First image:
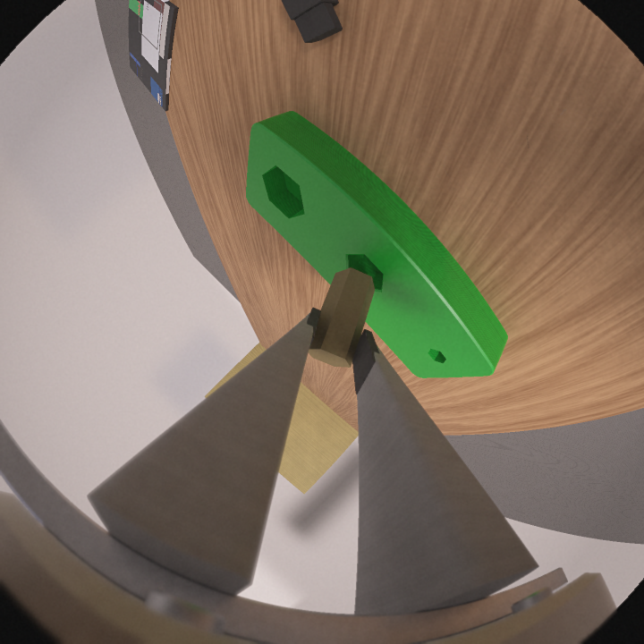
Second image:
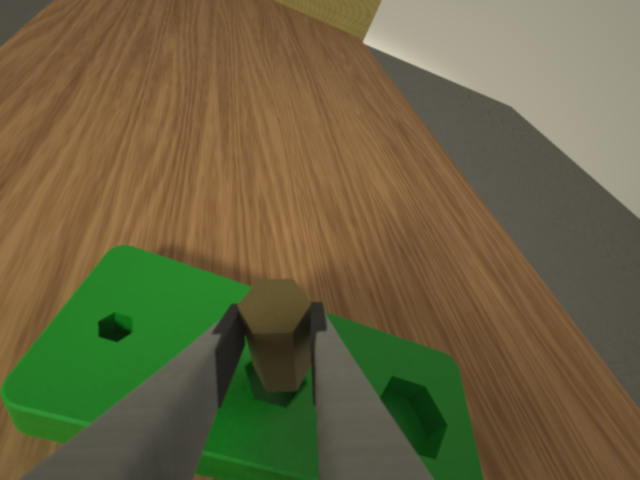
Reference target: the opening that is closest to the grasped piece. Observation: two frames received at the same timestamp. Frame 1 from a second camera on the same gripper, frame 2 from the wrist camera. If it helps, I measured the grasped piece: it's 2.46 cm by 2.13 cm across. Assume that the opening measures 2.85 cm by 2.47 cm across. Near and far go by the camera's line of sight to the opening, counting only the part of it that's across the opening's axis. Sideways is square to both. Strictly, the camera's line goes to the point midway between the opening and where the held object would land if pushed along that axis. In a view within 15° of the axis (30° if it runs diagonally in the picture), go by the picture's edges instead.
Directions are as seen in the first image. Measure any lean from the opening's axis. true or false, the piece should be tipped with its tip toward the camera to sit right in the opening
true
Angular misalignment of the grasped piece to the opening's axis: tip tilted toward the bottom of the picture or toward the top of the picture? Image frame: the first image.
Up
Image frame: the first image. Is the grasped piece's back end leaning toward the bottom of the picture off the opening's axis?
Yes
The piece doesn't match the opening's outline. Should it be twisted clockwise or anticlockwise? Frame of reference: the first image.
clockwise
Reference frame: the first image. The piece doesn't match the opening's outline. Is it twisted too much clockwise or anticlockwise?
anticlockwise
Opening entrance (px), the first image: (363, 273)
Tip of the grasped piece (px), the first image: (355, 281)
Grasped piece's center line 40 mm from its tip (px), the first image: (332, 345)
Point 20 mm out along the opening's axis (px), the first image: (342, 294)
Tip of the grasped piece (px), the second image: (282, 366)
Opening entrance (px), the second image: (276, 374)
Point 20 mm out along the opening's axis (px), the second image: (291, 353)
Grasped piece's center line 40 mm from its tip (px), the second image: (275, 316)
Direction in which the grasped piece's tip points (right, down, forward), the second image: [-0.01, 0.69, 0.73]
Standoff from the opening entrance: 8.2 mm
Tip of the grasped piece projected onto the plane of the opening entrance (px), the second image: (276, 374)
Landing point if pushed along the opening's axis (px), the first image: (363, 273)
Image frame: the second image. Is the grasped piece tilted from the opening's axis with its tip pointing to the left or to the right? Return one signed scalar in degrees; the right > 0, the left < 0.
17.4
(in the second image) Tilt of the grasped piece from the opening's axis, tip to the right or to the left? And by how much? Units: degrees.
Right, 17.4°
